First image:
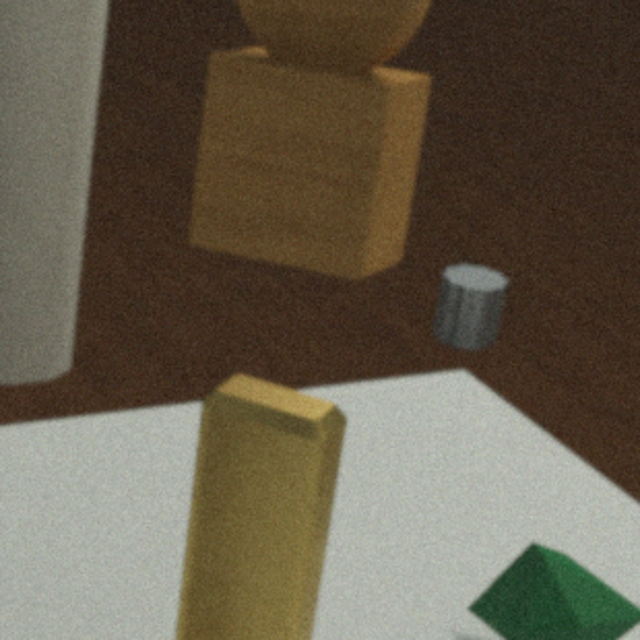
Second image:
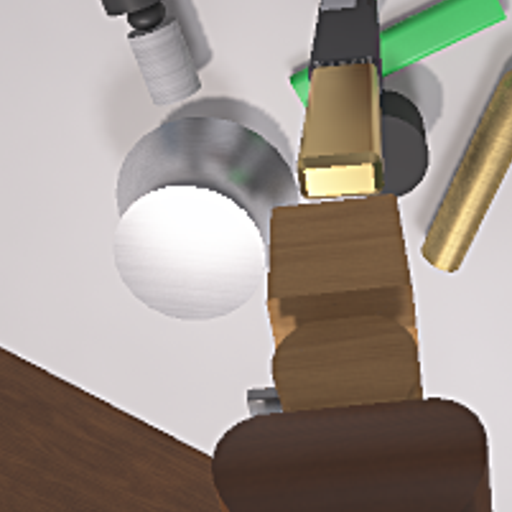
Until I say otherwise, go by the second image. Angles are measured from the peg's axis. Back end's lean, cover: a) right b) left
a

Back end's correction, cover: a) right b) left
b

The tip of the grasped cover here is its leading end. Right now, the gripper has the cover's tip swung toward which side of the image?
Left

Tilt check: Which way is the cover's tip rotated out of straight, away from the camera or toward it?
The tip is rotated 8° toward the camera.

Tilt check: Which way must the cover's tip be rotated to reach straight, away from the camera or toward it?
The tip must be rotated 8° away from the camera.

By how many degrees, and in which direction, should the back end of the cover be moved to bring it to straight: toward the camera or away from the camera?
8°, toward the camera
